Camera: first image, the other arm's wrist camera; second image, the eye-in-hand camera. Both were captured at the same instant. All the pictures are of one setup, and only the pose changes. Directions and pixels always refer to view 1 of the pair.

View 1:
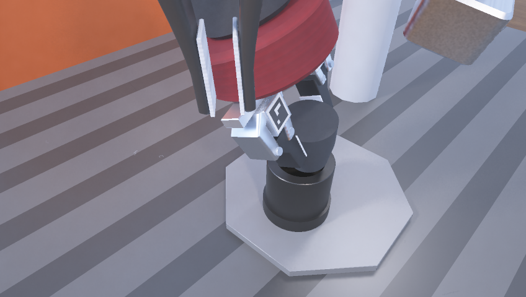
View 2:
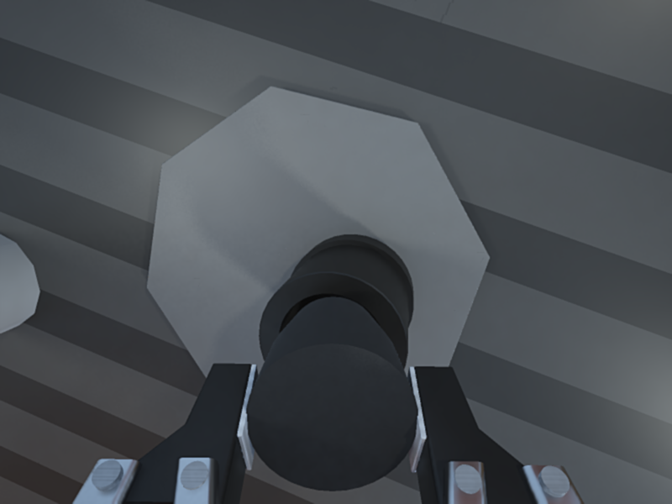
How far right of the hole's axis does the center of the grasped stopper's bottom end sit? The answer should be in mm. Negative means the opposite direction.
4.7

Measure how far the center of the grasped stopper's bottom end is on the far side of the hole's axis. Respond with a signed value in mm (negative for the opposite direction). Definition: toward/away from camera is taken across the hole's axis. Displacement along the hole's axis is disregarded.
-3.5

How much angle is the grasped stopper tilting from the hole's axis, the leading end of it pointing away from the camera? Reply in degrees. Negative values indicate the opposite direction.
10
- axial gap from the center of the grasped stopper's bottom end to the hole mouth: 6.2 mm

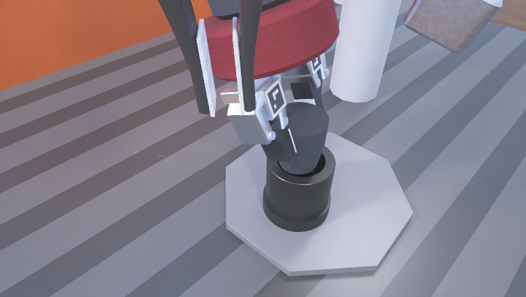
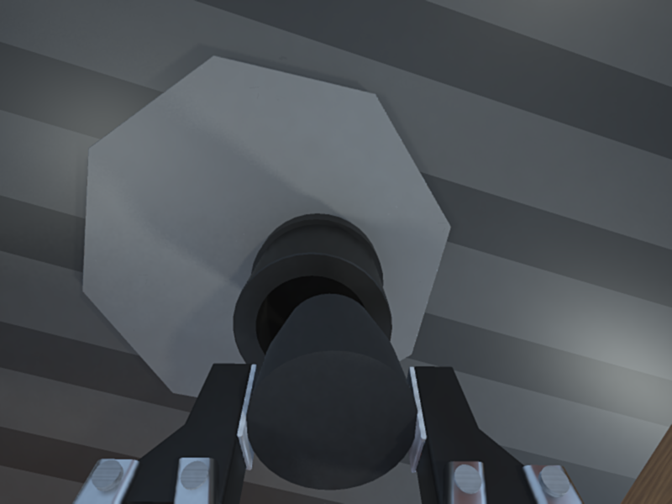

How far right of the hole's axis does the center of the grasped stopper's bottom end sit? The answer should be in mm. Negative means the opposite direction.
-1.9

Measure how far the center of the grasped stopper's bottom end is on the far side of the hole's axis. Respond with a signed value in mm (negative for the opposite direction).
-4.7

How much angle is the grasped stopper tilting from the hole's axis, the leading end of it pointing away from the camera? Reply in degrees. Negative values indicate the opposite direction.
0
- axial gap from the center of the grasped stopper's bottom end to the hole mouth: 2.7 mm

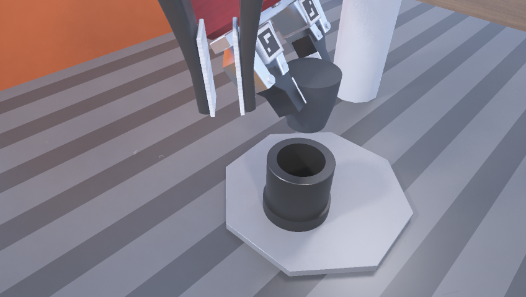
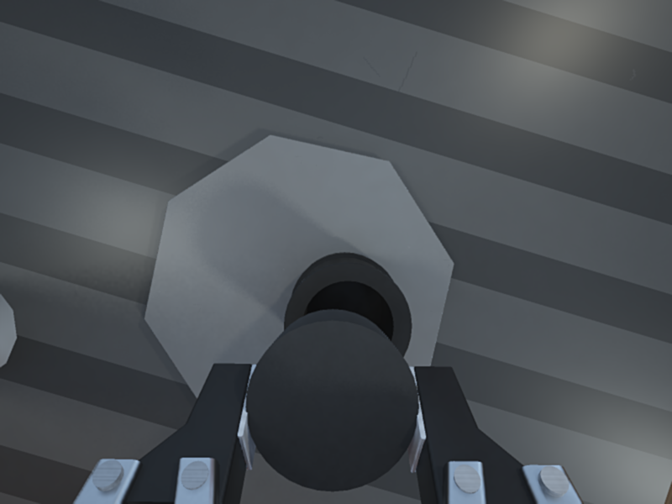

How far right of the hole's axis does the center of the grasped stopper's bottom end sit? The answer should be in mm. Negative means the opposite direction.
0.3

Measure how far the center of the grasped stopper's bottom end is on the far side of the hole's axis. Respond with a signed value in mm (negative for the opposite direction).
5.6

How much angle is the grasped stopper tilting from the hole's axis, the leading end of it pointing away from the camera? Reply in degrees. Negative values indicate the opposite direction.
0
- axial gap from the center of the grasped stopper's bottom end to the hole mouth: 29.4 mm

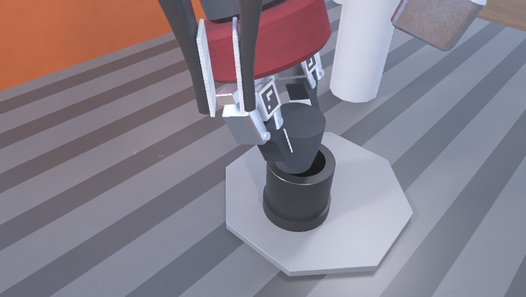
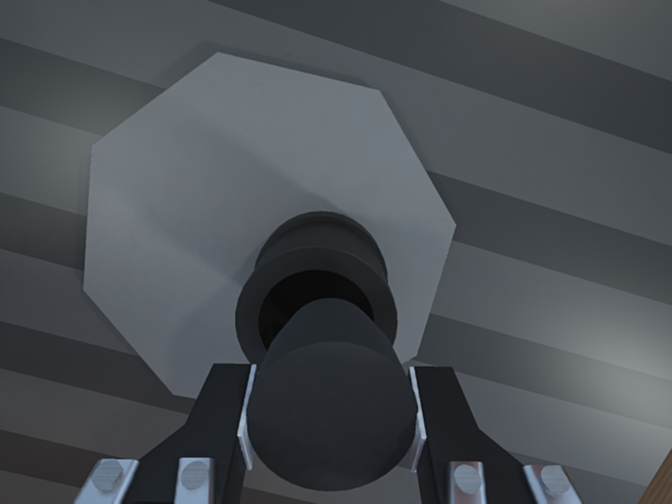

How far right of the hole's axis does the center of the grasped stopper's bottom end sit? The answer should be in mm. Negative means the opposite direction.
-5.4

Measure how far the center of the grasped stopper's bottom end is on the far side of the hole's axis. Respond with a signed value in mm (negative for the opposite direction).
-2.2

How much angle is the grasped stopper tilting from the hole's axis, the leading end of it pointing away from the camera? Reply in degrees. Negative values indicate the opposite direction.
2
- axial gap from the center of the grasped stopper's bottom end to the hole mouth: 0.6 mm

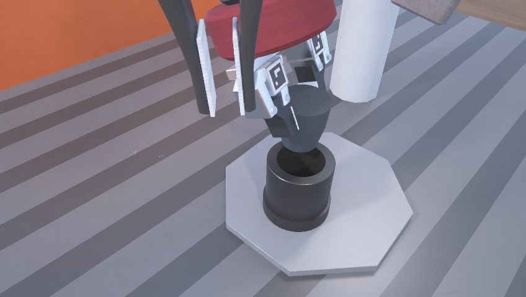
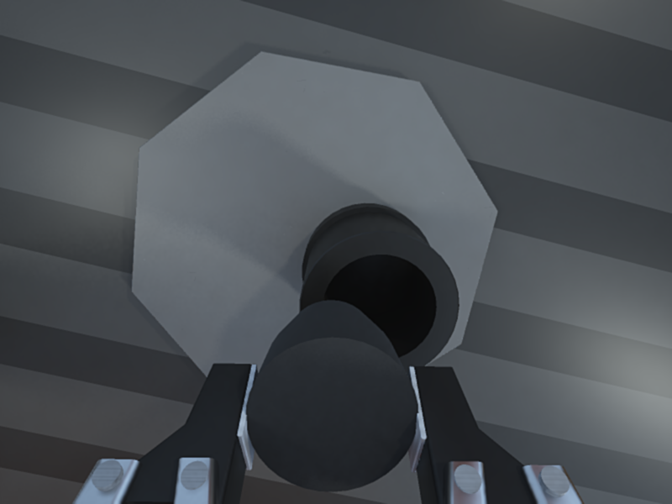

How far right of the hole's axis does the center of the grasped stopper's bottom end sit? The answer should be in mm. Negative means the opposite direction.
-2.8

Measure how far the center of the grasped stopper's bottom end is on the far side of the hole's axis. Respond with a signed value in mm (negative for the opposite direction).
16.7

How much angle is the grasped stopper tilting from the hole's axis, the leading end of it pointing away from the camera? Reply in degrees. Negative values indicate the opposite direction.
2
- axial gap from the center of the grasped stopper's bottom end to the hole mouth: 3.0 mm

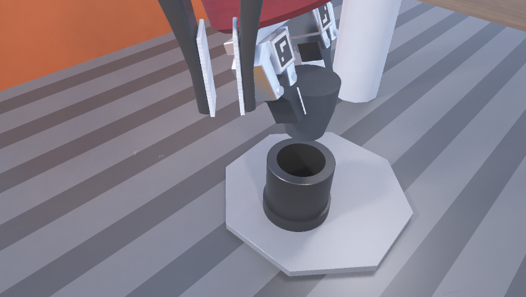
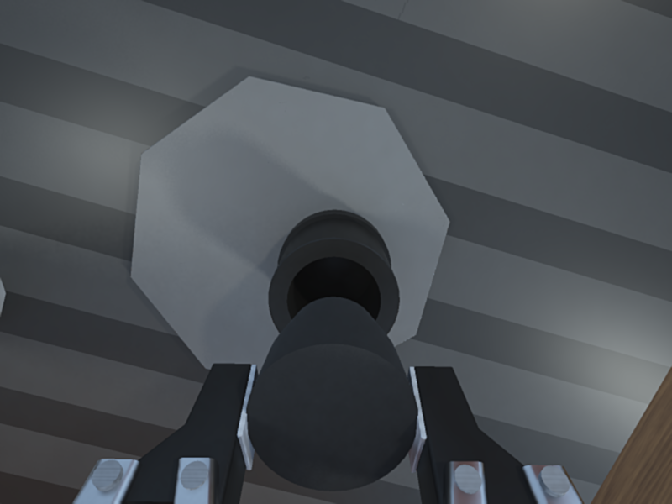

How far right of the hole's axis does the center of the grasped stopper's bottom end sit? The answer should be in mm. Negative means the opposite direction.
0.0

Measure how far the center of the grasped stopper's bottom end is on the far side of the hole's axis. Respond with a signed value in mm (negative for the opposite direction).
0.0

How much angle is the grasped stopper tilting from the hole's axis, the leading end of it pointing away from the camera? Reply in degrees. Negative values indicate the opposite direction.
0
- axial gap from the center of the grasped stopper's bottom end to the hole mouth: 27.6 mm
